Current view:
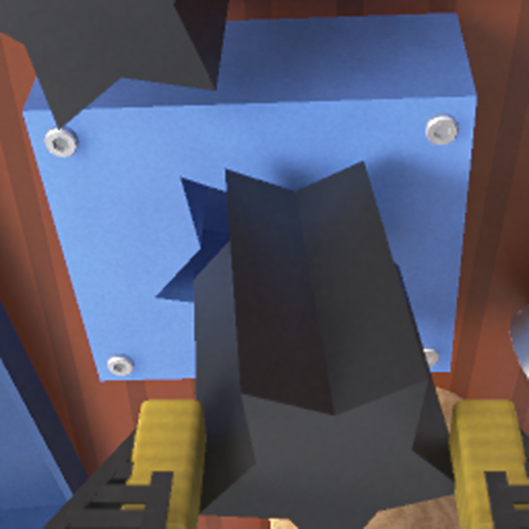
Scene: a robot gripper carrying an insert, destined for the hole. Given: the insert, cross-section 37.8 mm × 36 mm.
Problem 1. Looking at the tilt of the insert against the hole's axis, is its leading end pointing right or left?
Left
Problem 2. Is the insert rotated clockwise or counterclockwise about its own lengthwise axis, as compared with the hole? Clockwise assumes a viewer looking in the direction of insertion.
Clockwise
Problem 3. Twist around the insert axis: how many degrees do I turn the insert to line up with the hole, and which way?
2°, counterclockwise
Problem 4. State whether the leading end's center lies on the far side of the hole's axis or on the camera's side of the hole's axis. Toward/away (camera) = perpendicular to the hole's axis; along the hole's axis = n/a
Camera's side
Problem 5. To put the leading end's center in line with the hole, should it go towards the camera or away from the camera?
Away
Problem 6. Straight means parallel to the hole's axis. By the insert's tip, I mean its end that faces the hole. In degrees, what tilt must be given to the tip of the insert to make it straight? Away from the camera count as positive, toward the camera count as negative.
-4°
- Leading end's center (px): [296, 244]
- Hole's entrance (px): [270, 263]
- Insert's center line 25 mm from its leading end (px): [311, 332]
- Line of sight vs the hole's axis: 39 degrees
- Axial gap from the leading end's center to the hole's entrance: 7.3 mm
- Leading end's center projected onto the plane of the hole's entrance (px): [297, 220]
